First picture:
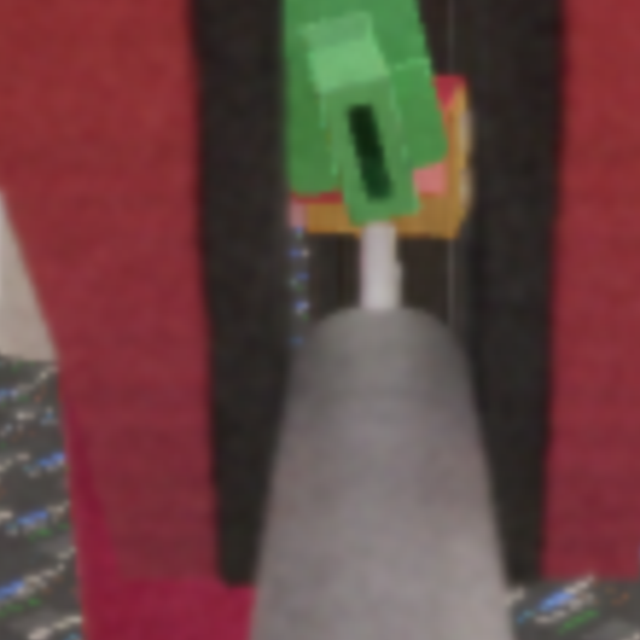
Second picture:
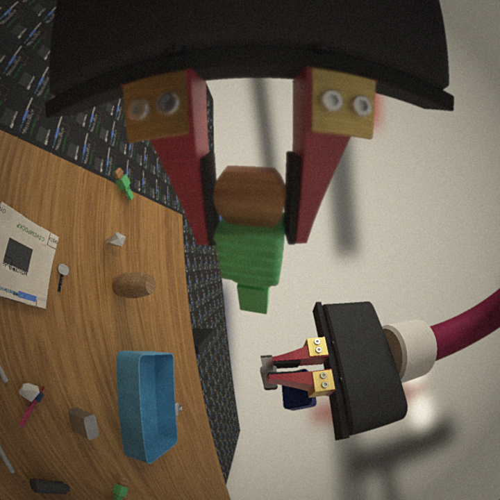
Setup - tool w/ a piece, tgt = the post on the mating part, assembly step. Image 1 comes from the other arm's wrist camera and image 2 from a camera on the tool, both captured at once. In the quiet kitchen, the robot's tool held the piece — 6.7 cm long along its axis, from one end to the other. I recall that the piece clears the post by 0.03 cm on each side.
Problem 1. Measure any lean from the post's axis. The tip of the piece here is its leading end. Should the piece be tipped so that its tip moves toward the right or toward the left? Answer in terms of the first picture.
Its tip should move toward the left.

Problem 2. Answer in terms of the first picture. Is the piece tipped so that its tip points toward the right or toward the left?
Its tip points toward the right.

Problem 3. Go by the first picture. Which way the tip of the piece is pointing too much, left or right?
It points too much to the right.

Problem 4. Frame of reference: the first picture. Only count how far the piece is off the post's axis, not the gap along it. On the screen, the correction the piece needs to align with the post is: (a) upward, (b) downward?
(a) upward

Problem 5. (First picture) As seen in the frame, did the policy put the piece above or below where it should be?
Below

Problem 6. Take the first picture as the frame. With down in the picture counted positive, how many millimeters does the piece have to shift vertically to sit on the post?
-2 mm

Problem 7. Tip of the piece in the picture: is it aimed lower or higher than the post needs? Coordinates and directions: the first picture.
lower

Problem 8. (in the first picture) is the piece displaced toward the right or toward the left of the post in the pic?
toward the left
